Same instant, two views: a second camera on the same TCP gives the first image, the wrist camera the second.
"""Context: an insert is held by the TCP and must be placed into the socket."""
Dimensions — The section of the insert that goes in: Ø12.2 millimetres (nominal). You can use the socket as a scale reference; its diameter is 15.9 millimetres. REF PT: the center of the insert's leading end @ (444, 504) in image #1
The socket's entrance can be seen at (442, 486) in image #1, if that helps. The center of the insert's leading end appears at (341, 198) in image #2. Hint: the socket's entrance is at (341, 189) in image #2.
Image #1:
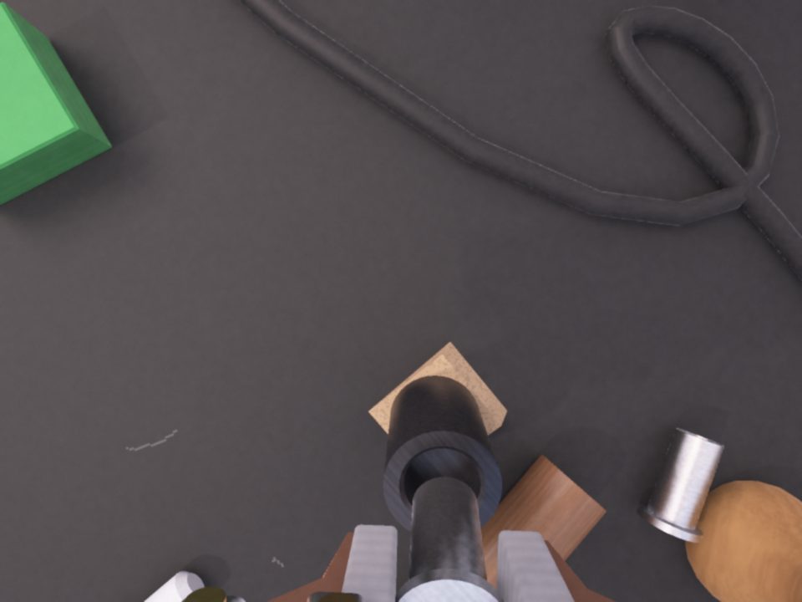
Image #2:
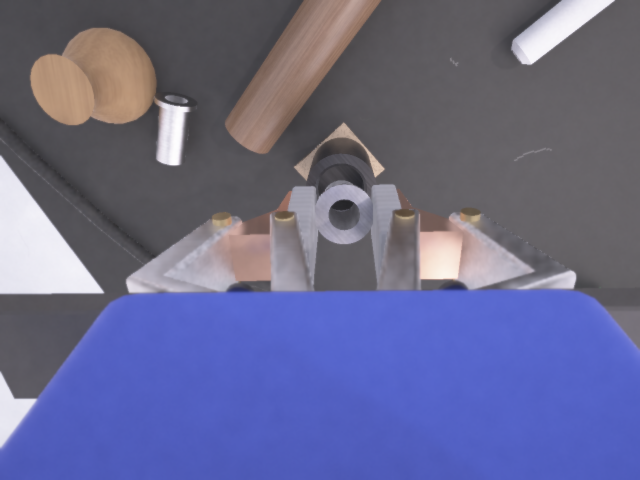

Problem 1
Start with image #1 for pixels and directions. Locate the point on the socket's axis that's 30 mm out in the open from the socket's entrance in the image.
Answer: (454, 593)
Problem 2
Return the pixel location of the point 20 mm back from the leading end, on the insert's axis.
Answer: (448, 591)
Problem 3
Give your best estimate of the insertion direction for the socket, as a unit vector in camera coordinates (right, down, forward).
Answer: [0.04, -0.18, 0.98]
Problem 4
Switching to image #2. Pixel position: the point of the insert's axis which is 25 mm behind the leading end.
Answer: (344, 214)
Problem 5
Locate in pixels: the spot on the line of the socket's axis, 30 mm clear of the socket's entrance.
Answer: (340, 217)
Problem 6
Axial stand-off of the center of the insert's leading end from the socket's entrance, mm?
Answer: 8 mm
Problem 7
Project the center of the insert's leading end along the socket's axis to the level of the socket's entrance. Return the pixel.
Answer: (341, 192)
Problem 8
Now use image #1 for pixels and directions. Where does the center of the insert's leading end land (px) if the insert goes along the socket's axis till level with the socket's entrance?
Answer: (442, 481)
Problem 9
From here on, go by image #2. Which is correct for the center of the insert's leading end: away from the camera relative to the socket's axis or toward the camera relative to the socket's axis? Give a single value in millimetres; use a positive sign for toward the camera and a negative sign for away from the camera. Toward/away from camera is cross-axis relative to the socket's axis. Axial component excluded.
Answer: -1
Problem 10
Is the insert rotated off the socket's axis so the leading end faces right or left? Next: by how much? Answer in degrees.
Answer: left, 2°
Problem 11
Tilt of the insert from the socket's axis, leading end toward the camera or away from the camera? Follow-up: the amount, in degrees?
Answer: away, 7°
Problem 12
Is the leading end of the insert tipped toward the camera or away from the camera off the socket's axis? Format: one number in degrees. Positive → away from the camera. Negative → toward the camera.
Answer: 7
